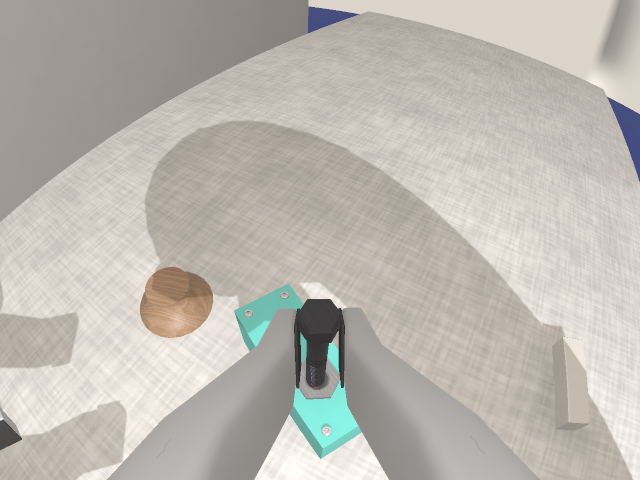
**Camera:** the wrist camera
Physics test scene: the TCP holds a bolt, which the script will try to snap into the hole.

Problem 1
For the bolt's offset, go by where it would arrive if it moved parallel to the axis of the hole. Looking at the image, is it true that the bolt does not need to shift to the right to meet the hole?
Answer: No
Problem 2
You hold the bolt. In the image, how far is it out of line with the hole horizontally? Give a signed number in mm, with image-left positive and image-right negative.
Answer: +1 mm
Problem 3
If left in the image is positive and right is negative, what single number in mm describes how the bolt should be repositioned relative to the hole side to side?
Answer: -1 mm
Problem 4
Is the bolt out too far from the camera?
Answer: No
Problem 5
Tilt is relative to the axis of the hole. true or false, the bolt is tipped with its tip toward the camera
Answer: true
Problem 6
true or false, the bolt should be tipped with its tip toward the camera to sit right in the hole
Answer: false
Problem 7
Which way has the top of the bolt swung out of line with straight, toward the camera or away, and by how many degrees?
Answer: Away from the camera, 1.8°
